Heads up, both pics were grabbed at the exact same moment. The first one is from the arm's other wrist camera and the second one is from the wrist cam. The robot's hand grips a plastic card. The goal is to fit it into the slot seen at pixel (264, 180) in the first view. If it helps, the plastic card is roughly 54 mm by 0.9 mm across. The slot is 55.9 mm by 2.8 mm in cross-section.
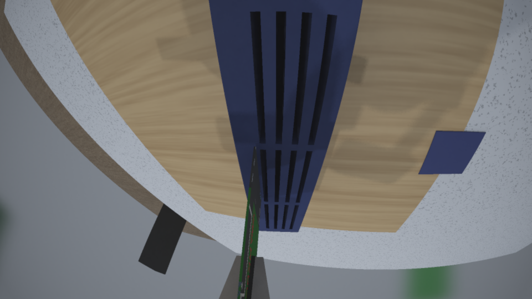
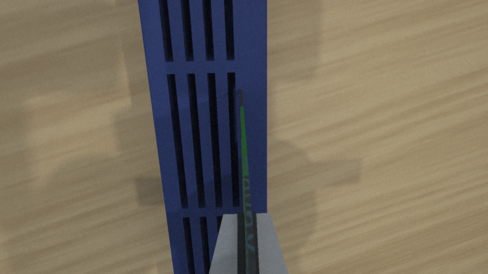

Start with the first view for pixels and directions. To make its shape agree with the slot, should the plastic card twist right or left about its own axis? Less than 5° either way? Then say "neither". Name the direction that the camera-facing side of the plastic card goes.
neither
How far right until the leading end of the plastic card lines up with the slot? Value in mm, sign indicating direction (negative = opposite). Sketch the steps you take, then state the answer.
Leading end at (258, 178), slot at (264, 180)
Gap along the axis ≈ 1.2 mm
Pushed straight in, it lands at (258, 176)
Its miss has a component of 6.7 px left
Scale that way ≈ 1.82 px/mm
Offset = 6.7 / 1.82 = 3.7 mm
Answer: +3.7
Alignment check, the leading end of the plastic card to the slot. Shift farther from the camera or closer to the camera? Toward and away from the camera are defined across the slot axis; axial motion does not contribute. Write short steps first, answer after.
The first view: leading end at (258, 178), slot at (264, 180)
The second view: leading end at (242, 157), slot at (233, 145)
Let g be the gap along the axis, d the offset away from the first view's camera, and s the offset to the right in the first view
s ≈ -3.7 mm
In the first view it looks -1.2 mm out along the axis: 0.87 g + 0.5 d + 0.01 s = -1.2
In the second view it looks 4.8 mm out along the axis: 0.4 g - 0.91 d - 0.04 s = 4.8
Solving: g = 1.3 mm, d = -4.6 mm
Answer: farther
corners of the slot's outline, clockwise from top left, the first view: (259, 149), (266, 149), (268, 201), (263, 201)
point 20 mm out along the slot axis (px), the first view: (262, 214)
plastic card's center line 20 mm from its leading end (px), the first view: (255, 212)
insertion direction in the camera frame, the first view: [0.06, -0.78, 0.62]
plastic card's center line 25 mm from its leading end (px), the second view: (244, 191)
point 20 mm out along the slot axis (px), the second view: (233, 169)
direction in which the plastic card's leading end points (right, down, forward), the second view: [-0.03, -0.38, 0.92]
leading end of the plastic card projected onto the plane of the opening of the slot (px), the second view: (242, 156)
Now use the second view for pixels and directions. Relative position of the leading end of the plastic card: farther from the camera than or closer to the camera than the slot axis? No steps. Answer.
farther
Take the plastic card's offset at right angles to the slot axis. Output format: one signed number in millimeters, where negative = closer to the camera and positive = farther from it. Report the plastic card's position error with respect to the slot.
4.8
